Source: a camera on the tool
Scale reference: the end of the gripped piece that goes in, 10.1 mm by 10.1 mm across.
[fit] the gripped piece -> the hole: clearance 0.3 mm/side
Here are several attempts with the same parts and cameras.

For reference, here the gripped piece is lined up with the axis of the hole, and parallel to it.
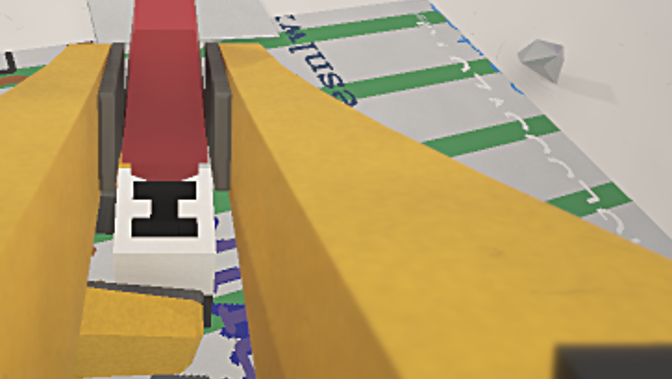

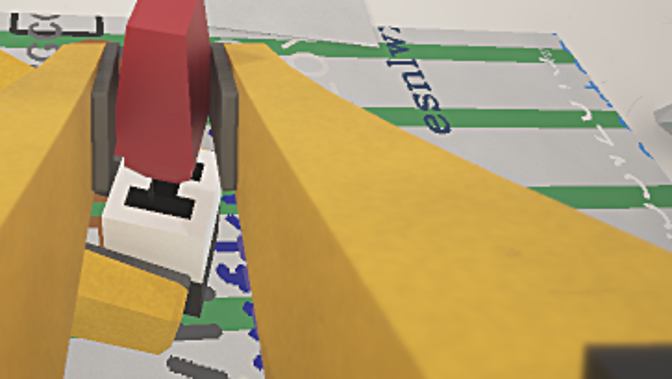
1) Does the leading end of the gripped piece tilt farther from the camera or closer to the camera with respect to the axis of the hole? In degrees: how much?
0 deg
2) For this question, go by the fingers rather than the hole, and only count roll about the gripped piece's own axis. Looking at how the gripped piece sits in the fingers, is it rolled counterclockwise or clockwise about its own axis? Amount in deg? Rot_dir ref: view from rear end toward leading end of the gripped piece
14 deg clockwise
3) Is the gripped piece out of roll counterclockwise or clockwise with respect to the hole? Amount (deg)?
0 deg
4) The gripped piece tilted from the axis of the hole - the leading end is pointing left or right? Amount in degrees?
0 deg

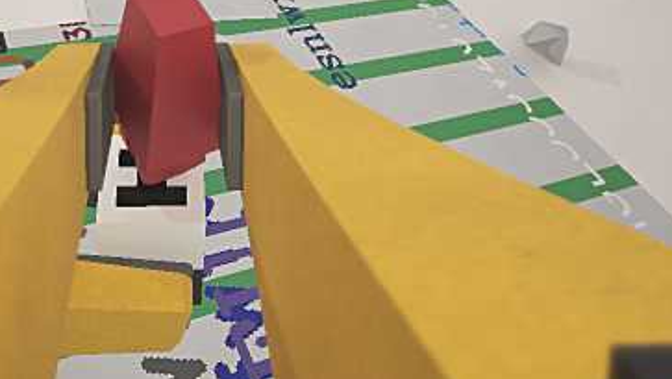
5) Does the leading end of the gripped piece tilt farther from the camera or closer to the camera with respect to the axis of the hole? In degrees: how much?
0 deg
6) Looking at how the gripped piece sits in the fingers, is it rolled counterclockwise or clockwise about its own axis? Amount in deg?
24 deg counterclockwise
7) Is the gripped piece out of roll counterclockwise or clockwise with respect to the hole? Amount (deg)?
24 deg counterclockwise
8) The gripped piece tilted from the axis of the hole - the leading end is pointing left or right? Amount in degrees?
2 deg left

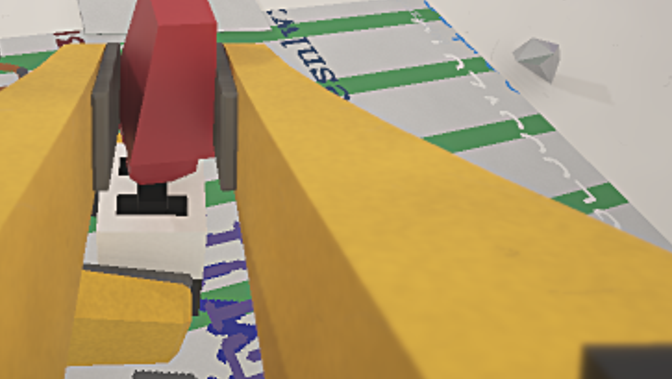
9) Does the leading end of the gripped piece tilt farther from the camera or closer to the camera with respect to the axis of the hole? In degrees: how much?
2 deg closer
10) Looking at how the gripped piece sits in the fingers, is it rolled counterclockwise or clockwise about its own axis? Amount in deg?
12 deg counterclockwise
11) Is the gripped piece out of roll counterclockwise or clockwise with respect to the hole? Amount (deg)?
12 deg counterclockwise
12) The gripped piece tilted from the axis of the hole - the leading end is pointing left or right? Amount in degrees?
5 deg left

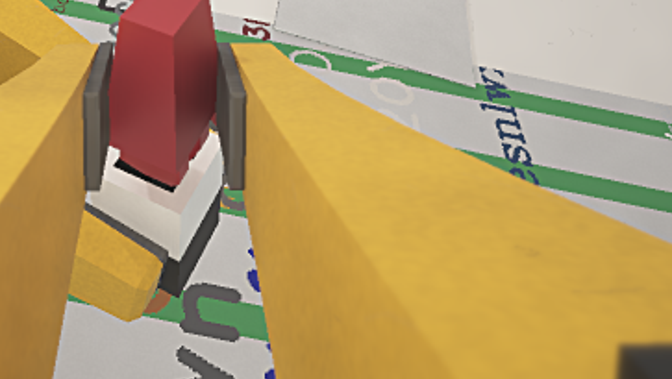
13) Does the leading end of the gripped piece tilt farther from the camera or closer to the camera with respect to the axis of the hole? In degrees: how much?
0 deg
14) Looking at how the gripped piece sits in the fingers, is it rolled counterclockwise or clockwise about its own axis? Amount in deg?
28 deg clockwise
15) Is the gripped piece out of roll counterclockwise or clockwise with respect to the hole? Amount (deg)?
0 deg
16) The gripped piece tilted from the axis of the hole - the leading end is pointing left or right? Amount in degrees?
0 deg

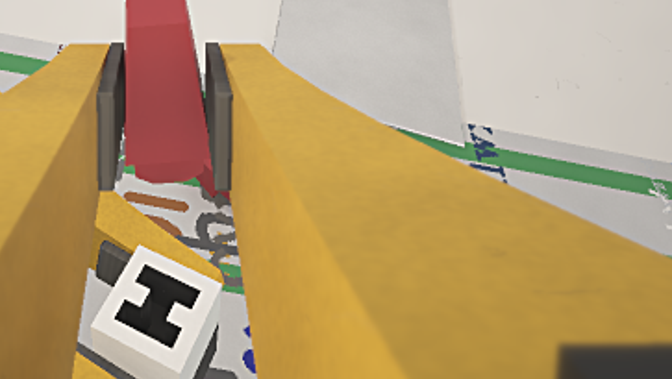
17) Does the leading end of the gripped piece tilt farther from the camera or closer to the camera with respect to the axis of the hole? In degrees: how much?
2 deg closer
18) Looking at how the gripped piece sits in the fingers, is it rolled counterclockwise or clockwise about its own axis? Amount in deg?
3 deg counterclockwise
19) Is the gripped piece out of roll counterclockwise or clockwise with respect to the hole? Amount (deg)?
30 deg counterclockwise
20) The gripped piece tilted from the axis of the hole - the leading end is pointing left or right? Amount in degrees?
3 deg right

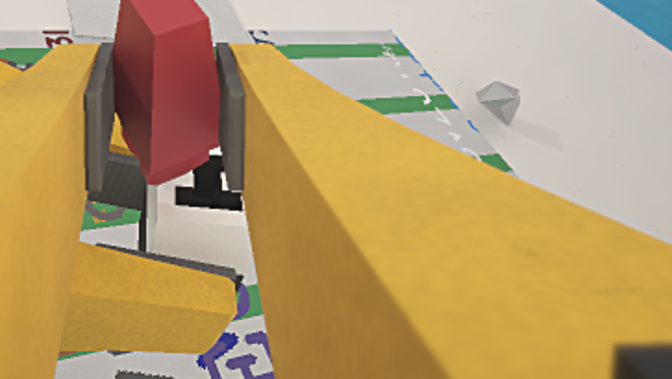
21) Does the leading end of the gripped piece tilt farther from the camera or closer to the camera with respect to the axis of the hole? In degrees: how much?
4 deg farther
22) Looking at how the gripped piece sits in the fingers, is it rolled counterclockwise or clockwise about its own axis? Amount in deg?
26 deg counterclockwise
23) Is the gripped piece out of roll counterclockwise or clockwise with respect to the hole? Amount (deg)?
26 deg counterclockwise
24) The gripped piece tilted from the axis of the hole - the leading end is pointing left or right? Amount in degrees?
8 deg right

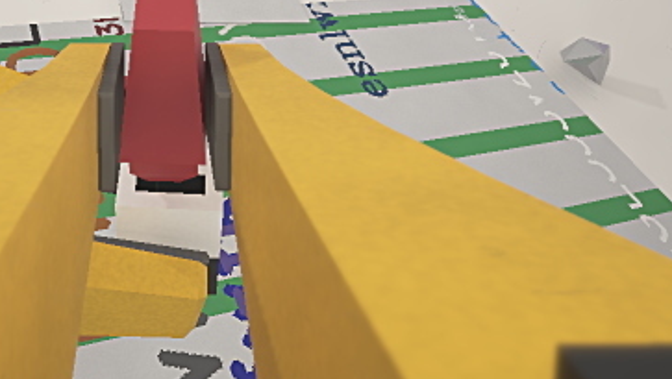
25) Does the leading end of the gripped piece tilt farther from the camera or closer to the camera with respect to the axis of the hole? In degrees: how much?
0 deg
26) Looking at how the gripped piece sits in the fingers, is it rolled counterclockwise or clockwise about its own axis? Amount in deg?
3 deg clockwise
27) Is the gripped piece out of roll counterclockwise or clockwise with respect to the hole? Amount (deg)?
1 deg counterclockwise
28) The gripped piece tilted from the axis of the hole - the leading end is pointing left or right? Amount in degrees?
0 deg
